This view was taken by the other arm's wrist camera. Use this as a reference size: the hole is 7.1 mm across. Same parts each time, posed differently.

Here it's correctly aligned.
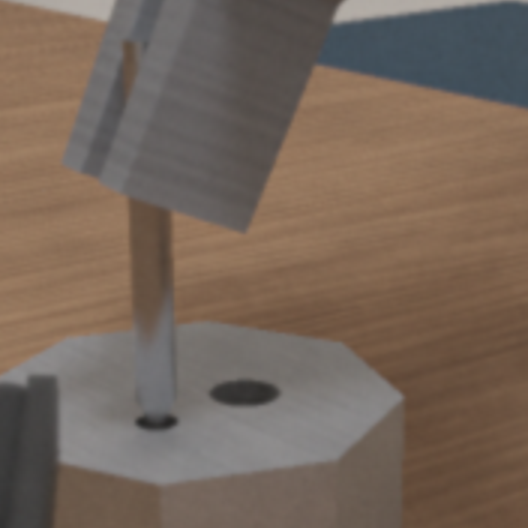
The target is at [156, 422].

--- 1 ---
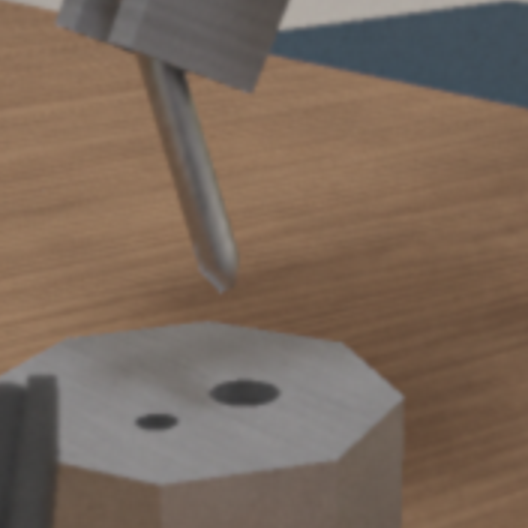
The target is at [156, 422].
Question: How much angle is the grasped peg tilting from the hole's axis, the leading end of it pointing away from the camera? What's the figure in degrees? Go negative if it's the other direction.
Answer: -16

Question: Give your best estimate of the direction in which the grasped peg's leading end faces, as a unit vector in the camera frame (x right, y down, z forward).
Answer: [0.29, 0.96, 0.02]

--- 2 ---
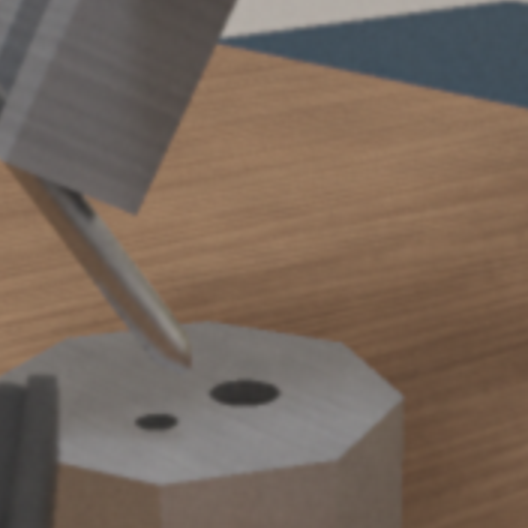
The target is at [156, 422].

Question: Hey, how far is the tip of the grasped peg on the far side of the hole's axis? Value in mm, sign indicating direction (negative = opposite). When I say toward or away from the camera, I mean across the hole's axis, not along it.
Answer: -8.8

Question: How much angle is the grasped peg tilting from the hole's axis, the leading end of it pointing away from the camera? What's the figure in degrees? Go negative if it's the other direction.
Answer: -4

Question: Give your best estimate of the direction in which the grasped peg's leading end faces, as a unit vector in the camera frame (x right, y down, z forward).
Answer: [0.59, 0.79, 0.19]

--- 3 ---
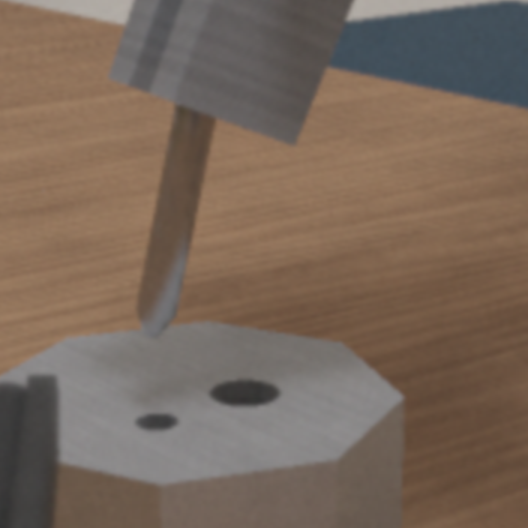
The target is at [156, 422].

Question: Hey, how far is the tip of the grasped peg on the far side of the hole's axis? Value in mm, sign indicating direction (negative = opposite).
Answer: 4.9

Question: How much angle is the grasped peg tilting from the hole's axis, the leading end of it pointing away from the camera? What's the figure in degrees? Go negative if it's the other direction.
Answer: -3

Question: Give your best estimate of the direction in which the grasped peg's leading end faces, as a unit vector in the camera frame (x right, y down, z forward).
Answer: [-0.18, 0.95, 0.26]

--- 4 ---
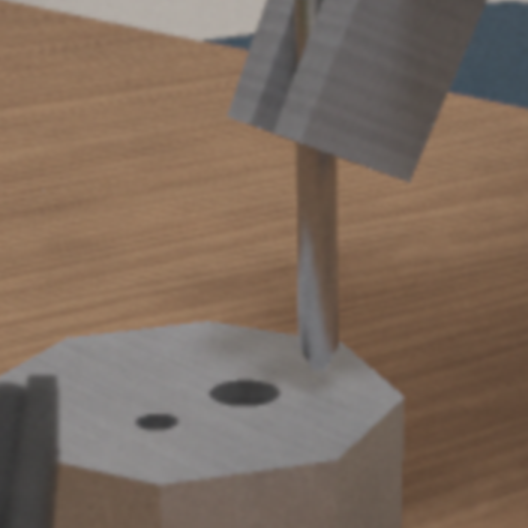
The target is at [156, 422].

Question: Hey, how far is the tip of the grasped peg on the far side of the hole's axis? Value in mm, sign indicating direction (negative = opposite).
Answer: 13.6

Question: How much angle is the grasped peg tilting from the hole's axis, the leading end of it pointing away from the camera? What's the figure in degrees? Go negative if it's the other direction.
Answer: -3

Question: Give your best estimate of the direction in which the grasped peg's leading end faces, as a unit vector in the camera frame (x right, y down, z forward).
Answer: [0.04, 0.97, 0.26]

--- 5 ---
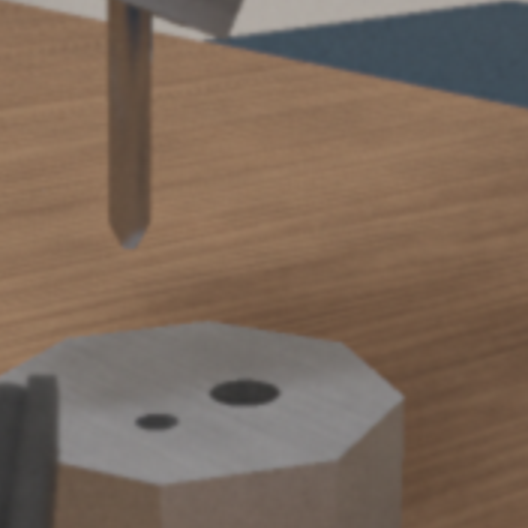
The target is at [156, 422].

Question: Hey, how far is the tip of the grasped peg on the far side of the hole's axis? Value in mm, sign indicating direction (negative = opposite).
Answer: 0.1

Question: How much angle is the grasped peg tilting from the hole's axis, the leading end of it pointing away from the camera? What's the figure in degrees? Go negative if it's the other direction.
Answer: -1

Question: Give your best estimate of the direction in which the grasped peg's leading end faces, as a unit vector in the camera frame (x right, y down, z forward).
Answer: [0.00, 0.95, 0.30]

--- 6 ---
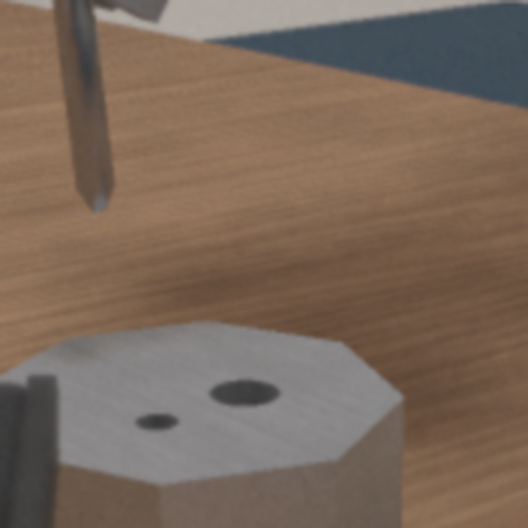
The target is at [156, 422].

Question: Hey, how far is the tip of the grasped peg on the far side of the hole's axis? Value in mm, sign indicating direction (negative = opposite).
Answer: 20.3

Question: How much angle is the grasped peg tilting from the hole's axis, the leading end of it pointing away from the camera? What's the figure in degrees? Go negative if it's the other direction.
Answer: -5

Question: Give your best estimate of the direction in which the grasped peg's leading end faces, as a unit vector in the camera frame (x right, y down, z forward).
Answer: [0.12, 0.97, 0.22]

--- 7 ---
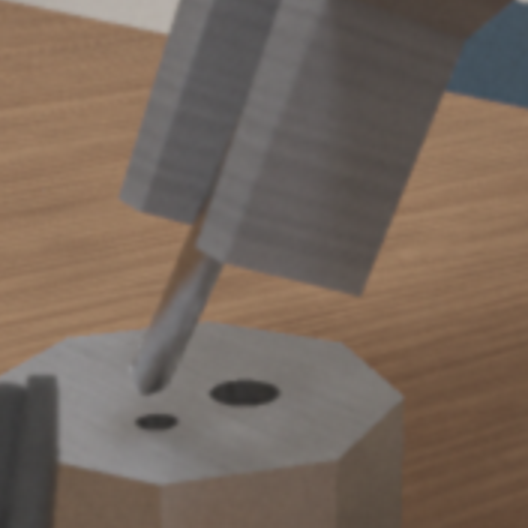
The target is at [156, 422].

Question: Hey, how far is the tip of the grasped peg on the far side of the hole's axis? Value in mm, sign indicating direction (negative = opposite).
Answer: 0.4

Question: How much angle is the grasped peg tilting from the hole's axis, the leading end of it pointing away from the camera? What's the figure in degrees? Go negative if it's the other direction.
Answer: 30

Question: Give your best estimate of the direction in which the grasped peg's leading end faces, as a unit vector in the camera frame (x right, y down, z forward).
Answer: [-0.26, 0.65, 0.72]
